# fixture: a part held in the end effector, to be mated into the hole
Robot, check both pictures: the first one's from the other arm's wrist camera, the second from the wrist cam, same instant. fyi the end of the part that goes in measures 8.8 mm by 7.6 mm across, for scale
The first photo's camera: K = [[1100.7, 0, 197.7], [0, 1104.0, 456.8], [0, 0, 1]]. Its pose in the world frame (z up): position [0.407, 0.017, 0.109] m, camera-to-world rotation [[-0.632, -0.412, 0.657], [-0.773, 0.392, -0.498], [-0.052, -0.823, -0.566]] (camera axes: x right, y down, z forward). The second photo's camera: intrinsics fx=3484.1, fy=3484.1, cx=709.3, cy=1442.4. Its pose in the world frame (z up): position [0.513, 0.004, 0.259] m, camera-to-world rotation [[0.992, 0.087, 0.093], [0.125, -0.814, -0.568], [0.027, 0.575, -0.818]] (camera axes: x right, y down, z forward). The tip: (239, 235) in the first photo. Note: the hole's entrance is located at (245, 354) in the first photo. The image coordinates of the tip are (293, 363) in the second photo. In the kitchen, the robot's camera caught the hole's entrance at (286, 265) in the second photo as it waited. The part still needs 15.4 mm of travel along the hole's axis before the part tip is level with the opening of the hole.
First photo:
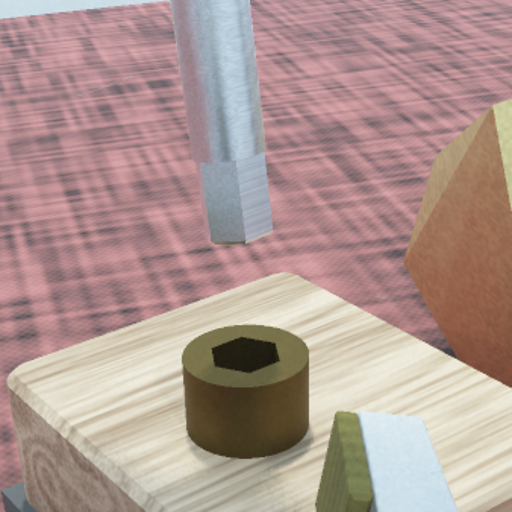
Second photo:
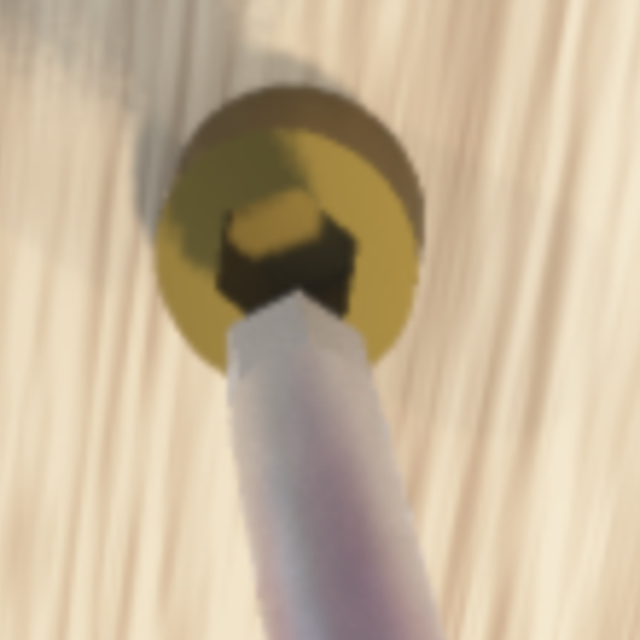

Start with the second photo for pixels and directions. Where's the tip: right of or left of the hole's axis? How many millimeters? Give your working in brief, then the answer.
Tip at (293, 363), hole at (286, 265)
Gap along the axis ≈ 15.4 mm
Pushed straight in, it lands at (310, 283)
Its miss has a component of 27.9 px right
Scale that way ≈ 16.42 px/mm
Offset = 27.9 / 16.42 = 1.7 mm
So: Right, 1.7 mm
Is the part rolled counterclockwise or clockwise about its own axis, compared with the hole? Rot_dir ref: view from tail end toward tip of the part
Counterclockwise
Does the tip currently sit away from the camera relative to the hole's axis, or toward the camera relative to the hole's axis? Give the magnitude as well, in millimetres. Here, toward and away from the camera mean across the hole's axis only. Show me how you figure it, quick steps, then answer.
The second photo: tip at (293, 363), hole at (286, 265)
The first photo: tip at (239, 235), hole at (245, 354)
Let g be the gap along the axis, d the offset away from the second photo's camera, and s the offset to the right in the second photo
s ≈ 1.7 mm
In the second photo it looks 5.2 mm out along the axis: 0.29 g + 0.96 d - 0.01 s = 5.2
In the first photo it looks 14.4 mm out along the axis: 0.87 g + 0.25 d + 0.42 s = 14.4
Solving: g = 15.5 mm, d = 0.7 mm
So: Away, 0.7 mm
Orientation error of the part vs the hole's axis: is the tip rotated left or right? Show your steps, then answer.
Tip at (293, 363)
30 mm back along its center line: (337, 560)
If it were straight, that would be at (251, 550)
The difference has a component of 85.5 px right
At about 19.67 px/mm, that's 85.5 / 19.67 = 4.3 mm
Its tail end leans asin(4.3 / 30) = 8° that way, so its tip points left
So: Left
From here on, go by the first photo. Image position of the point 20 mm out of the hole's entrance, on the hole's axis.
(240, 205)
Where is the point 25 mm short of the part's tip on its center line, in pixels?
(211, 16)
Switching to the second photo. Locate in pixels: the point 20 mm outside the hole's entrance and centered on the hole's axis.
(261, 369)
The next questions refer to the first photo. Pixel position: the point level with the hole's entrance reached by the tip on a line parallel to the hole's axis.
(243, 347)
